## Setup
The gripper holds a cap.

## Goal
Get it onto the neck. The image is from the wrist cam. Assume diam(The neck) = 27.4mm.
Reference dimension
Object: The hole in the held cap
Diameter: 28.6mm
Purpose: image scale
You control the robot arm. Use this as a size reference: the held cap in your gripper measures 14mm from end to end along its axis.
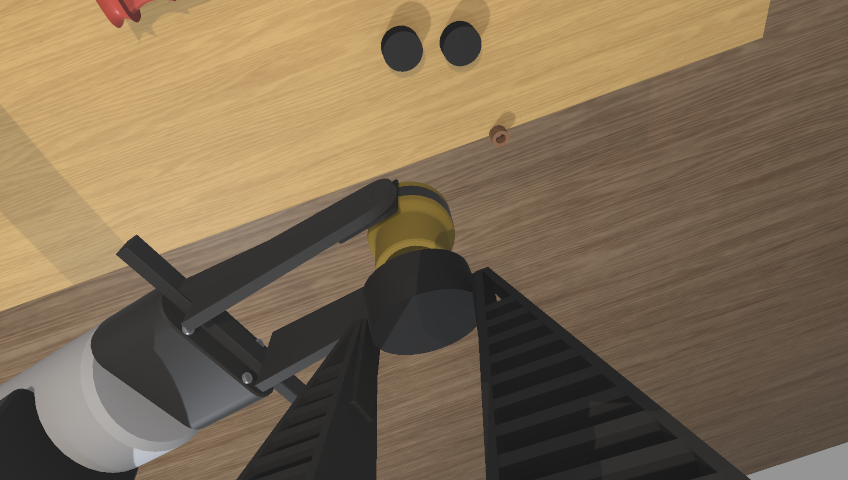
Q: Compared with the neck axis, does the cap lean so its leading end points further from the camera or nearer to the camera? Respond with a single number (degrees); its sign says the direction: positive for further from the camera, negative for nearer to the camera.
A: -19
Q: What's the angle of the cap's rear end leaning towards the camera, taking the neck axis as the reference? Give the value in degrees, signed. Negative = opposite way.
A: -19
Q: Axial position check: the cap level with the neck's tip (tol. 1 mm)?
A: no
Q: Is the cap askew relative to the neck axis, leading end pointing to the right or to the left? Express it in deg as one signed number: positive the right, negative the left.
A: -9
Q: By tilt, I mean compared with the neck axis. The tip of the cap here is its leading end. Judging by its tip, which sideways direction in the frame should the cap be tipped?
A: Right
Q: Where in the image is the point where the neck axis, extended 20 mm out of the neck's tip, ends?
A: (419, 311)
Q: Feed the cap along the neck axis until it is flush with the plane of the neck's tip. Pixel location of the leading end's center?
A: (412, 243)
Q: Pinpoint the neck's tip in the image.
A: (415, 274)
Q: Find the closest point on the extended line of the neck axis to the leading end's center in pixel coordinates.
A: (419, 317)
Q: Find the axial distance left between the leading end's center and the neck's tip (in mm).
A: 22.8
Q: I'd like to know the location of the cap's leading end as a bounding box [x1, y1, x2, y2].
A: [362, 248, 469, 315]
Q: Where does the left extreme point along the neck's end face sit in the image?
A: (376, 278)
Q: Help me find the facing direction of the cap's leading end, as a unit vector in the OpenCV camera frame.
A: [-0.25, -0.74, 0.62]
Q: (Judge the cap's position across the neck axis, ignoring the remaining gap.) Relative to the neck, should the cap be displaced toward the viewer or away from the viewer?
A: Away from the viewer
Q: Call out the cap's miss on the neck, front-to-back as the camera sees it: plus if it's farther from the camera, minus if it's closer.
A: -12.3 mm
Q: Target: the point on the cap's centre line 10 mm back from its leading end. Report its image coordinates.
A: (425, 313)
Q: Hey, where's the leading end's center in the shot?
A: (416, 284)
